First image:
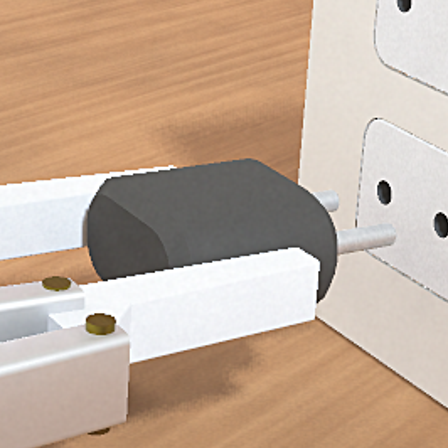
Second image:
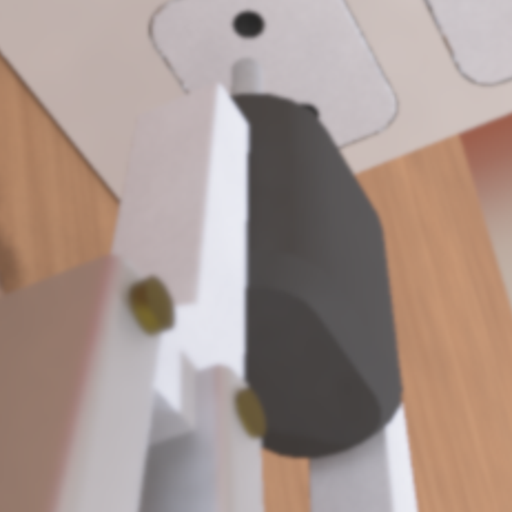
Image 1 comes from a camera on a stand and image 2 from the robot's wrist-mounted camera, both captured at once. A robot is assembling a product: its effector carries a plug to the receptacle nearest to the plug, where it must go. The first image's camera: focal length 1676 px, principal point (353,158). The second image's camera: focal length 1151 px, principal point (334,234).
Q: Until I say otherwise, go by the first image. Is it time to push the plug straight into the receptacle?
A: Yes. It's lined up and straight, so slide it straight in.
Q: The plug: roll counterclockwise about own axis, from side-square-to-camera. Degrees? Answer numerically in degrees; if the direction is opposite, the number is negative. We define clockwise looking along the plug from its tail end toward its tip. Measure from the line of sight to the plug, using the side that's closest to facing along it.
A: -26
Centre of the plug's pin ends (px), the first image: (362,216)
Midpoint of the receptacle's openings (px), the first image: (412,208)
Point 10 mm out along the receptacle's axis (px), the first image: (371,215)
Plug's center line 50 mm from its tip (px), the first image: (132,254)
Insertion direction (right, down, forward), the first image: [0.82, -0.12, 0.57]
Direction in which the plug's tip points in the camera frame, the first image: [0.82, -0.11, 0.57]
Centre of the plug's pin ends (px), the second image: (277,116)
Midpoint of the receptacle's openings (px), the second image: (277,71)
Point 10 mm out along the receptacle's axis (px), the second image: (278,109)
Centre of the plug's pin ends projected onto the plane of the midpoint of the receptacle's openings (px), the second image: (276,70)
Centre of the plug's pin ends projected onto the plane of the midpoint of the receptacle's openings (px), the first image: (411,208)
